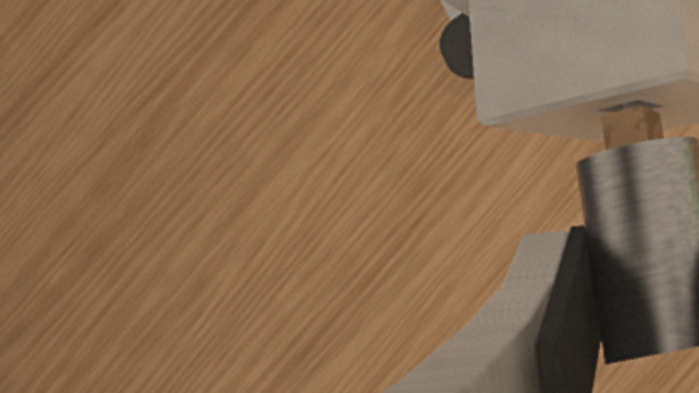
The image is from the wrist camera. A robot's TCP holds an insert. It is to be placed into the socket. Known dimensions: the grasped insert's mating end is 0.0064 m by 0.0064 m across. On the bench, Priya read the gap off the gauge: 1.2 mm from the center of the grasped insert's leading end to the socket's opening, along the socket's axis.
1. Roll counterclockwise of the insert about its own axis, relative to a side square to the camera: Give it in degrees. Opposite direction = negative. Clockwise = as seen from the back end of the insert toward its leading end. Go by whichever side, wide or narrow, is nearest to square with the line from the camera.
+22

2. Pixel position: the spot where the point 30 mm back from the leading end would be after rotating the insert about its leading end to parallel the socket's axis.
[652, 330]

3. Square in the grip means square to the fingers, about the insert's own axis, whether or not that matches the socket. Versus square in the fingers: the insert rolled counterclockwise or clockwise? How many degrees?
Counterclockwise, 19°

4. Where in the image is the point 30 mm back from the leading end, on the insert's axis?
[665, 328]

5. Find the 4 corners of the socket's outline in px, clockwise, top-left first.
[597, 110], [637, 100], [662, 106], [623, 115]

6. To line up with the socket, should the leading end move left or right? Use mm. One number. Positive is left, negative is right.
-0.1

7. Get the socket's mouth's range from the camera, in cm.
14.2 cm

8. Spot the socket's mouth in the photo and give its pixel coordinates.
[630, 108]

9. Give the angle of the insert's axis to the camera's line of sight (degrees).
76°

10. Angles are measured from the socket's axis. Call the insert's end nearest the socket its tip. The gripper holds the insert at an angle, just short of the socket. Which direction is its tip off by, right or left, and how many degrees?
Left, 3 degrees

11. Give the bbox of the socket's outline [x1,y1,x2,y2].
[597, 100, 662, 115]

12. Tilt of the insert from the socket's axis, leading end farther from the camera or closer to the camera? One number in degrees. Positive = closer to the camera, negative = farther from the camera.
-3

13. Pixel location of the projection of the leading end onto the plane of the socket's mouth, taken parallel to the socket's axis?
[629, 105]

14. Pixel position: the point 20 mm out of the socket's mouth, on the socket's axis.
[644, 248]

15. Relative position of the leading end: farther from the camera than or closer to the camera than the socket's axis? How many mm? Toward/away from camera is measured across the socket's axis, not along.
Closer, 1.8 mm

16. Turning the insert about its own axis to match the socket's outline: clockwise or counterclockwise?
Counterclockwise

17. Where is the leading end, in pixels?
[630, 113]
